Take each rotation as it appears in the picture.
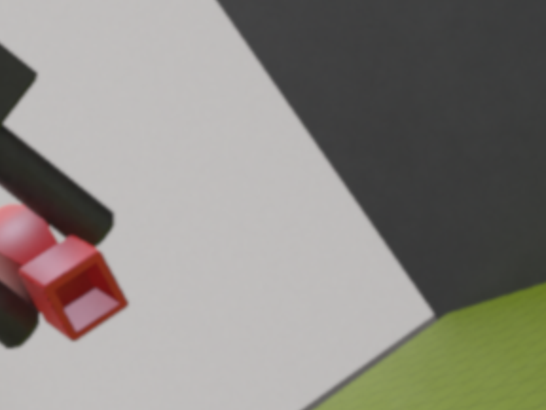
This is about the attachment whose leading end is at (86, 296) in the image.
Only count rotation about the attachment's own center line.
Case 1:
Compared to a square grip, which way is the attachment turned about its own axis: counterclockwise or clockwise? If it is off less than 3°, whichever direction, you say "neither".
clockwise

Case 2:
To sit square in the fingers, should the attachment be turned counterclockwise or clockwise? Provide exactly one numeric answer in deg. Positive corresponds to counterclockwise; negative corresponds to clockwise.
19
